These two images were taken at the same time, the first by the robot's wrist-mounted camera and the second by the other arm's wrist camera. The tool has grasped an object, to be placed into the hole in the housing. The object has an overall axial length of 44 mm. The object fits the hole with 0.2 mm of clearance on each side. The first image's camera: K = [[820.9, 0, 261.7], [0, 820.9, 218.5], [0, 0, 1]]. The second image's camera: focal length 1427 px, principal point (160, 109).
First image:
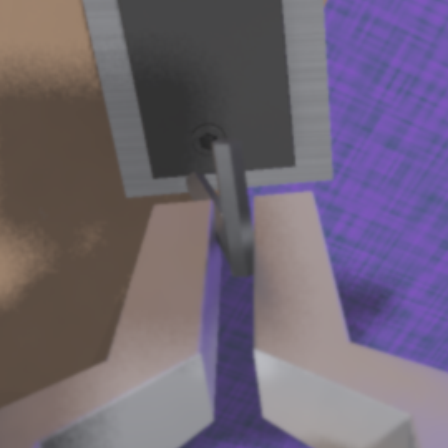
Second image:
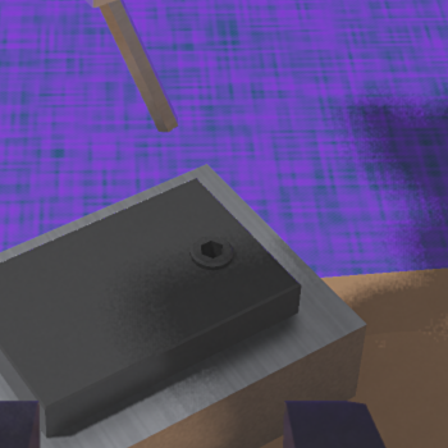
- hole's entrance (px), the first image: (208, 141)
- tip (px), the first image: (195, 181)
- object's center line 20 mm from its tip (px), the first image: (214, 212)
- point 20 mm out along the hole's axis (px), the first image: (204, 193)
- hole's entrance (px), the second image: (212, 249)
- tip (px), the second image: (168, 126)
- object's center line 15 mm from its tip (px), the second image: (132, 49)
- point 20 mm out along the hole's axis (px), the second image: (216, 160)
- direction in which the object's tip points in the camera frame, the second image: [0.35, 0.75, 0.56]
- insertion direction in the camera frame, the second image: [-0.01, 0.77, 0.64]
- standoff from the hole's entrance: 31.0 mm
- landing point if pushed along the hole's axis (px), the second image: (165, 269)
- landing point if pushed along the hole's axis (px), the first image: (204, 101)
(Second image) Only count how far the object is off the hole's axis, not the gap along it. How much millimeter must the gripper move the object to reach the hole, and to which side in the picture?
7.6 mm to the right
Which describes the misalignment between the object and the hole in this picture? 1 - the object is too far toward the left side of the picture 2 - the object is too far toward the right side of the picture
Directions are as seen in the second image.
1
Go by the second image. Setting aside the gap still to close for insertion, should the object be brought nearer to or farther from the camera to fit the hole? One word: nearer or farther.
farther
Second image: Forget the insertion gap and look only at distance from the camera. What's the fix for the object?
Move it away from the camera.
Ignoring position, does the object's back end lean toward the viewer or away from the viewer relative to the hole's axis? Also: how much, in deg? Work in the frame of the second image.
2° away
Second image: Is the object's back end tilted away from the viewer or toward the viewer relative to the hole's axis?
away
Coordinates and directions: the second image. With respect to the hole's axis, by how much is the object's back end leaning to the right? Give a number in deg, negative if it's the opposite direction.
-21
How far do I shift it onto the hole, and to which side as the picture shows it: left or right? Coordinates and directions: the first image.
1.7 mm to the right
